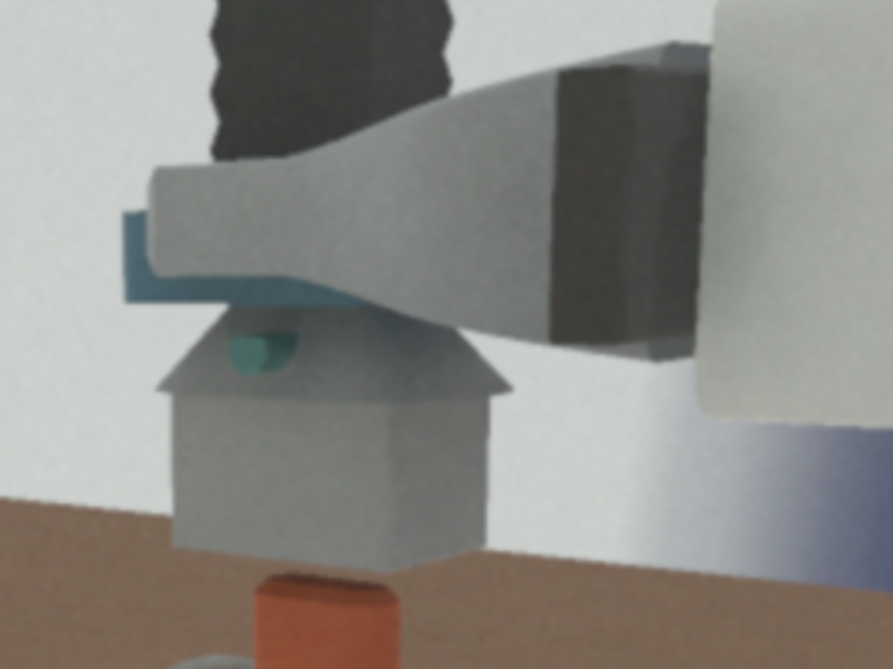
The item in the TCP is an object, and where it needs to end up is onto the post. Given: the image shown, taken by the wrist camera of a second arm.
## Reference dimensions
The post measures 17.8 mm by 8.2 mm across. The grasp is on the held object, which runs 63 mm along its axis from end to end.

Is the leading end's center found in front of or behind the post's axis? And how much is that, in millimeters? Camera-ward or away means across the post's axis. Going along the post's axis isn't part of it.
0.0 mm
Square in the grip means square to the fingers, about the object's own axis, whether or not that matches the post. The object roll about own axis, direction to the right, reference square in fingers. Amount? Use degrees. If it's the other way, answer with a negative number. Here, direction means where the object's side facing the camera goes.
0.0
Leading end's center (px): (326, 546)
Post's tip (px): (326, 582)
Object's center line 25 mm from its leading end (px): (328, 316)
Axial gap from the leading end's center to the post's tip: 4.0 mm
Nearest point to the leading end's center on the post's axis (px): (326, 546)
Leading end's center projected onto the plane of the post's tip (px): (326, 582)
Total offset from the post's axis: 0.0 mm
